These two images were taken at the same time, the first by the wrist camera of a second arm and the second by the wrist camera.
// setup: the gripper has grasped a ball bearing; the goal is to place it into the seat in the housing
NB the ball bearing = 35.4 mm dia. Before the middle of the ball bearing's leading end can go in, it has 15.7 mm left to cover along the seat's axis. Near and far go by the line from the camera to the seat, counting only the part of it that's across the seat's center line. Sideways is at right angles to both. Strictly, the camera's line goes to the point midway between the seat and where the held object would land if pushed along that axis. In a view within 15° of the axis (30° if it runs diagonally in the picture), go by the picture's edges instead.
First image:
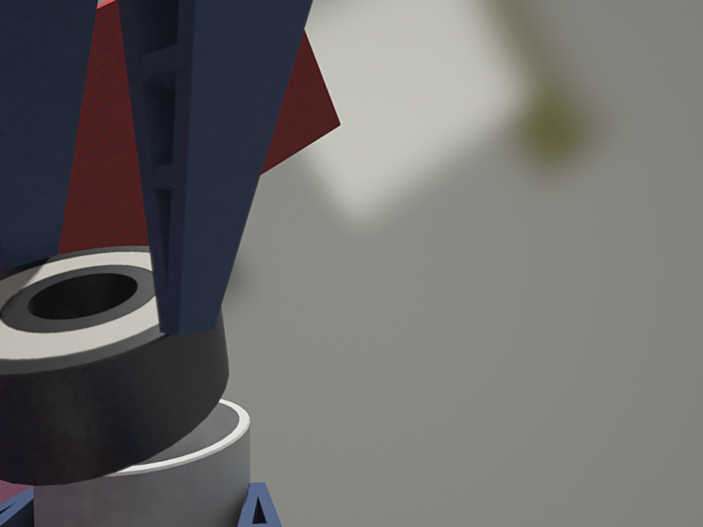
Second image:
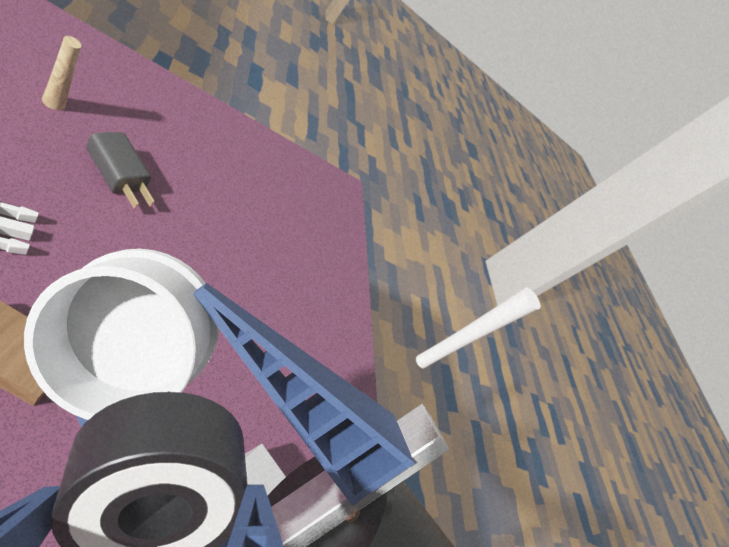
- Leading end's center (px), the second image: (162, 452)
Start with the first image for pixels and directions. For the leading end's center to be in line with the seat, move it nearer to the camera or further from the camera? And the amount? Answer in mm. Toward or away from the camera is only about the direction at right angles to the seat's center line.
24 mm further
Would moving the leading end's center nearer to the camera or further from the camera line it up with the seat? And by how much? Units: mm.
24 mm further
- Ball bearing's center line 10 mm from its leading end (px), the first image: (94, 330)
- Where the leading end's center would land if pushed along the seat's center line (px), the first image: (111, 487)
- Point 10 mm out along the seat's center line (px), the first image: (149, 378)
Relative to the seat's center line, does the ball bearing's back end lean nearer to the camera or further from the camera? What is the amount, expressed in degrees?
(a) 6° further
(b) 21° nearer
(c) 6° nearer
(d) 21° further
b
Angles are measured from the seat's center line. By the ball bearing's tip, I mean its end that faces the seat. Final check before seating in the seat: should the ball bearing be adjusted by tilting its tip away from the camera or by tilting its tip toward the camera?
It should be adjusted by tilting its tip 21° toward the camera.
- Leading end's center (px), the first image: (109, 386)
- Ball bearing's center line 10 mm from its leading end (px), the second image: (158, 491)
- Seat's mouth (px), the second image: (110, 348)
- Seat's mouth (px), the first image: (150, 426)
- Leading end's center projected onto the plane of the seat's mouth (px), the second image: (181, 418)
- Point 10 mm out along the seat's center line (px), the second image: (91, 362)
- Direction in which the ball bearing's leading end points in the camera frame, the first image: [-0.01, 0.91, 0.42]
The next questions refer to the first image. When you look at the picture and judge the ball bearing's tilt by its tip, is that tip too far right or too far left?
The tip is too far right.
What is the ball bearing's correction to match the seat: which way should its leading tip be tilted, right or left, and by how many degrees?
Left, 9 degrees
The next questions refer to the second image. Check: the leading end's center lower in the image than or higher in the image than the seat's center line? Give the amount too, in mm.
19 mm lower
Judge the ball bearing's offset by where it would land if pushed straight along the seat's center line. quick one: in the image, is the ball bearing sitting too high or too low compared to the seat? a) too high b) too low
b
